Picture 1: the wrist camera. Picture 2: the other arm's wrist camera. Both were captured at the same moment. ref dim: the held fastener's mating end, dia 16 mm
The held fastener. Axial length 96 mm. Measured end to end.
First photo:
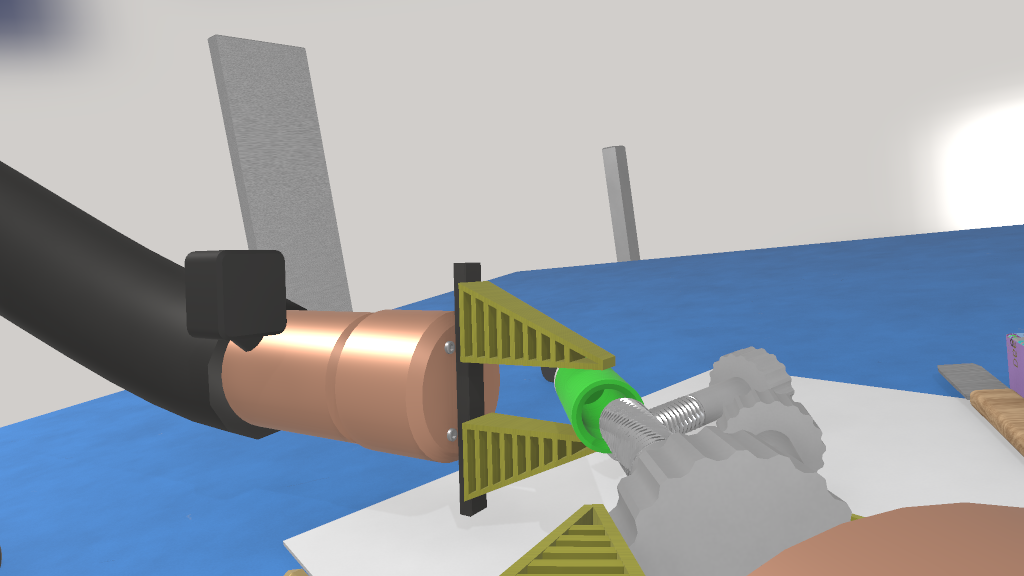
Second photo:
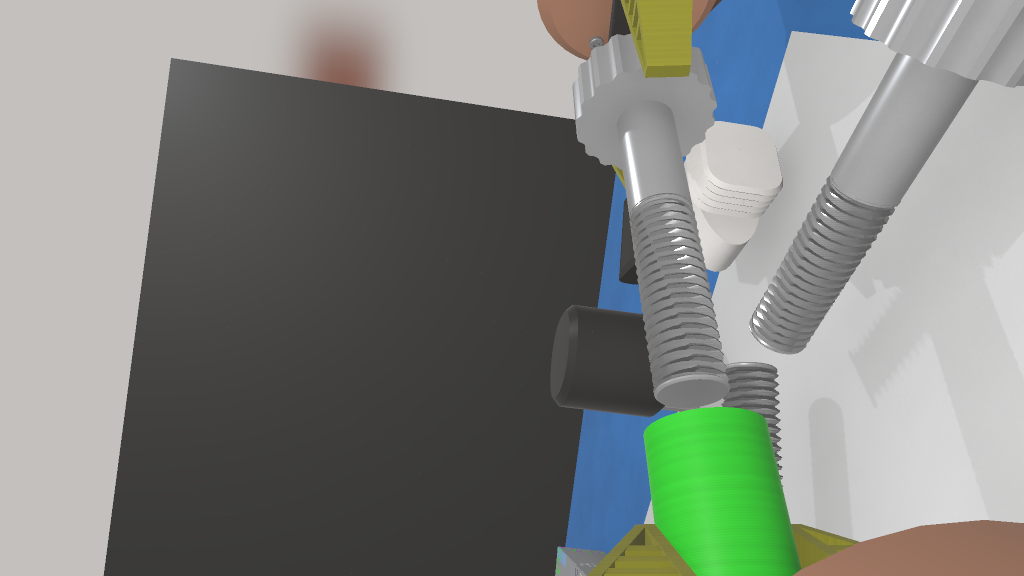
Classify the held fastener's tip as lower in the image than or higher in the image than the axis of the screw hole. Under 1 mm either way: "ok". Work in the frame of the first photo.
ok

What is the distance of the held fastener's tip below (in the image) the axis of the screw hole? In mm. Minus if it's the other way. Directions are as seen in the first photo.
-0.3

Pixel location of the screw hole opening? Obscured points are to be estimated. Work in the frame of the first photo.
(608, 416)

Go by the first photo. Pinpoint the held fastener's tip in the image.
(624, 422)

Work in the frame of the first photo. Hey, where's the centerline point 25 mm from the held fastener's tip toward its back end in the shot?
(642, 445)

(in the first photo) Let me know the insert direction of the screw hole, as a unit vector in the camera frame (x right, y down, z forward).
[-0.02, -0.03, 1.00]

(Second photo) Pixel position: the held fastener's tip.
(692, 394)

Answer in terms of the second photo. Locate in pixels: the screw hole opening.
(704, 430)

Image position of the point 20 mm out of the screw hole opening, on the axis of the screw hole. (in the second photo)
(688, 341)

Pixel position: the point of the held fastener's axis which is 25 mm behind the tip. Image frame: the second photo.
(674, 293)

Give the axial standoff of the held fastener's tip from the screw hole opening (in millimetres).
9.2 mm

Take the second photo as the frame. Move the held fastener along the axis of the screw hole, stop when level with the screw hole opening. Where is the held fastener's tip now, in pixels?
(699, 436)

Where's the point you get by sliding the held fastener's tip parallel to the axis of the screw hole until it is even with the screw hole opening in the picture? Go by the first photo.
(618, 415)
